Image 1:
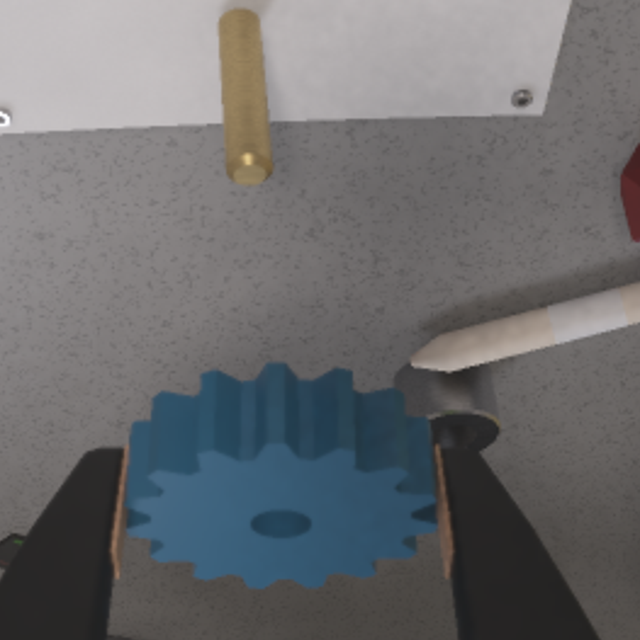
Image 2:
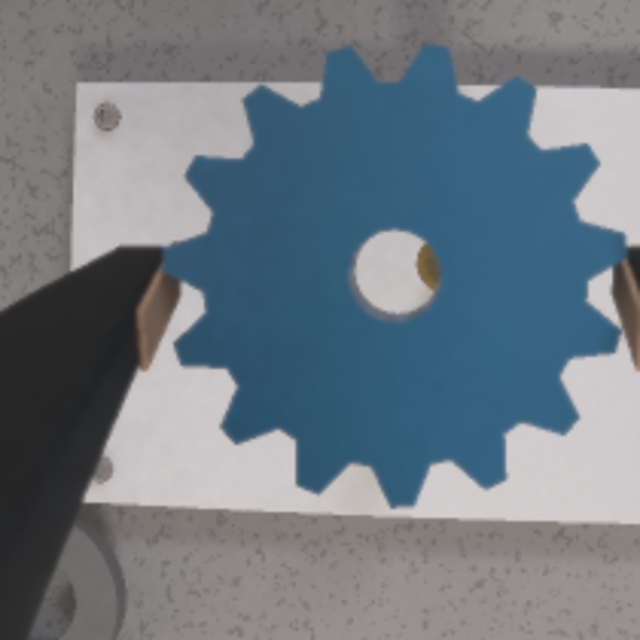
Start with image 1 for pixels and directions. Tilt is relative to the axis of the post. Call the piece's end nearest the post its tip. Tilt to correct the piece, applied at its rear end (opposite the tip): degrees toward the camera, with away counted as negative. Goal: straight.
-3°
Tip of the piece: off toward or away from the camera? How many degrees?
Away, 3°
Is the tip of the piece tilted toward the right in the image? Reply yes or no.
yes
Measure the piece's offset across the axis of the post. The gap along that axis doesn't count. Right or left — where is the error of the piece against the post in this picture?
Right
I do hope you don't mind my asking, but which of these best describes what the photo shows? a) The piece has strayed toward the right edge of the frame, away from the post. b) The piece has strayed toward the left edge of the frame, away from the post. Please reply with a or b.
a
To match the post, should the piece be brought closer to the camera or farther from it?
Farther
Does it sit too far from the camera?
No.
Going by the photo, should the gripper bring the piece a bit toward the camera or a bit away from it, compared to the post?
A bit away from the camera, 0.9 mm.
